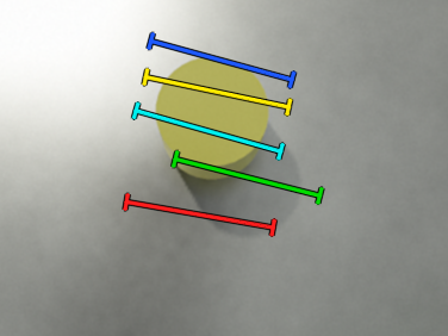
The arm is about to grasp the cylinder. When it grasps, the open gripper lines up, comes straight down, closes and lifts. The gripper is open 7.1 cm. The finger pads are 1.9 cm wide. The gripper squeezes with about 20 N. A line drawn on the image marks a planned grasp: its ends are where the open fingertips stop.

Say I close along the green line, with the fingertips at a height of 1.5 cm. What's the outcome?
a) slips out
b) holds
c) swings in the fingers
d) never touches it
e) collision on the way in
e
